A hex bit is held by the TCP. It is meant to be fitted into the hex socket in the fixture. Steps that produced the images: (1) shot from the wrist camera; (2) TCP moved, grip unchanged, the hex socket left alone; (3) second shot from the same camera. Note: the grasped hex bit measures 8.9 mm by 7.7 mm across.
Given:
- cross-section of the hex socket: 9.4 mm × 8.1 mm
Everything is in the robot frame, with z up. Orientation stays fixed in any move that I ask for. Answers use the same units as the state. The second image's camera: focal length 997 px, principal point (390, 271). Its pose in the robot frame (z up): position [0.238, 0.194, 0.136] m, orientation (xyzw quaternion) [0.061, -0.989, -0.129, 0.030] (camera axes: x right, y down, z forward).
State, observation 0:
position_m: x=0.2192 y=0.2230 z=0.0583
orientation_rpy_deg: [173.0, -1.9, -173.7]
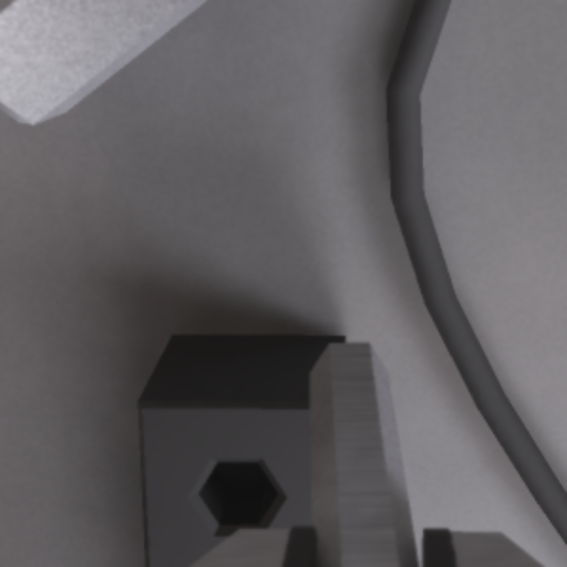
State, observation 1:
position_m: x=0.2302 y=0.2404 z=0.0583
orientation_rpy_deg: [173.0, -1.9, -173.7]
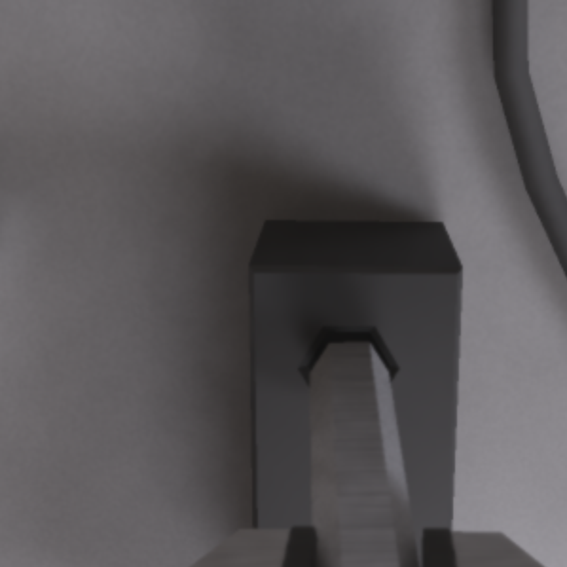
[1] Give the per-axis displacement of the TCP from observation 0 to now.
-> x=0.0110 y=0.0174 z=0.0000

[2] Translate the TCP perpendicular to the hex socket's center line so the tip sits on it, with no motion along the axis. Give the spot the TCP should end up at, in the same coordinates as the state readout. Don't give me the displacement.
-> x=0.2302 y=0.2404 z=0.0583

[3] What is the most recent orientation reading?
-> [173.0, -1.9, -173.7]
